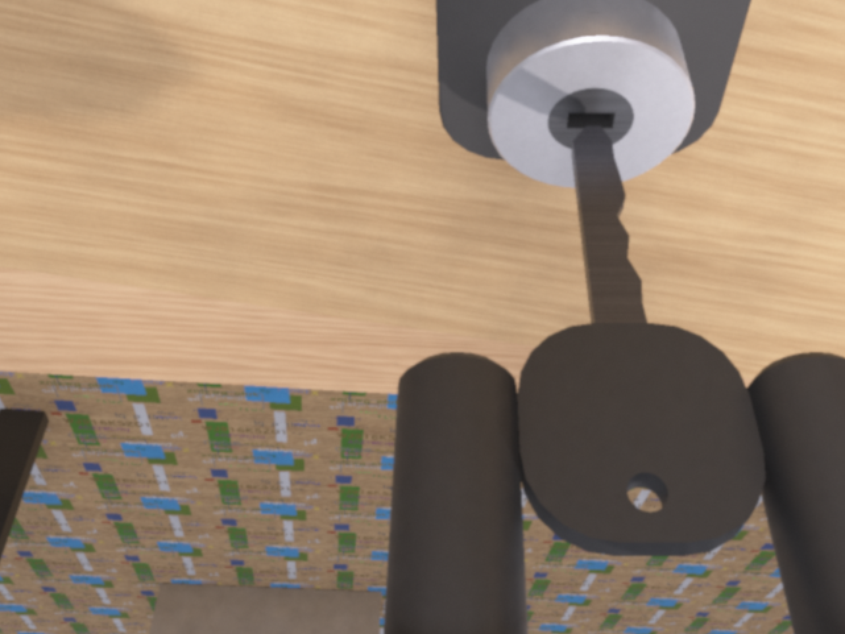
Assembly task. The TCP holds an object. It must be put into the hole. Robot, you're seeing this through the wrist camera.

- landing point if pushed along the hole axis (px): (590, 120)
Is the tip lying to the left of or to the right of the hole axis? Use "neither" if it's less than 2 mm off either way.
neither
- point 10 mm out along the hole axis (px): (597, 171)
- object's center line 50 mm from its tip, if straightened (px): (641, 472)
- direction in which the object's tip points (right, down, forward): [0.00, -0.73, 0.68]
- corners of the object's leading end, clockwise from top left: (586, 125), (600, 125), (598, 138), (584, 138)
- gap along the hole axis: 2 mm
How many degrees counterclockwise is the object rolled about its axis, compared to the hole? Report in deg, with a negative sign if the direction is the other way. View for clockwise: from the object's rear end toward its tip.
0
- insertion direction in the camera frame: [0.00, -0.73, 0.68]
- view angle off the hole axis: 44°
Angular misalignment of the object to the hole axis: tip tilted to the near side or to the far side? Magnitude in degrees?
0°
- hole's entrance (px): (590, 120)
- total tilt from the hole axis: 0°
